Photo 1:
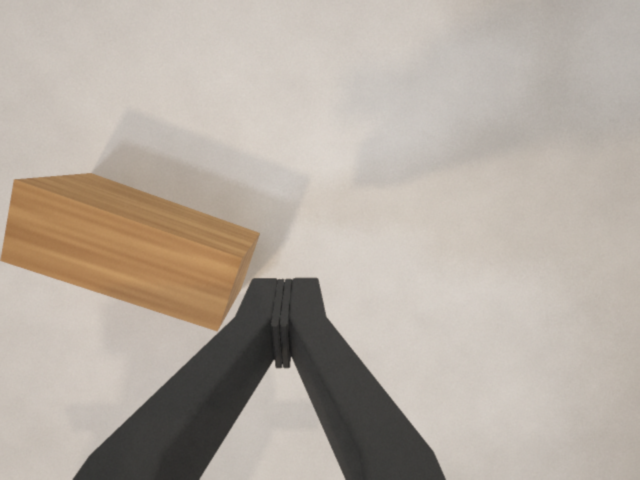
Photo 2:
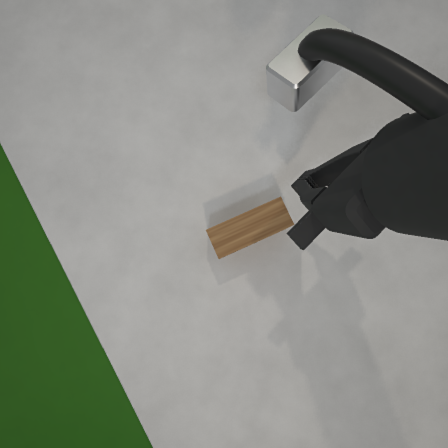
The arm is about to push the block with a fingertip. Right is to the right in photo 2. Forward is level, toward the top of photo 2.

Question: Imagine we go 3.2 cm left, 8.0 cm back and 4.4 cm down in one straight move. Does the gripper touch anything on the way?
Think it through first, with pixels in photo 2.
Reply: Path of the gripper's tip: (303, 184) to (264, 270)
Height above the table: 6.2 cm to 1.8 cm
After 3.9 cm, a finger hits the block at (294, 224).
Answer: Yes
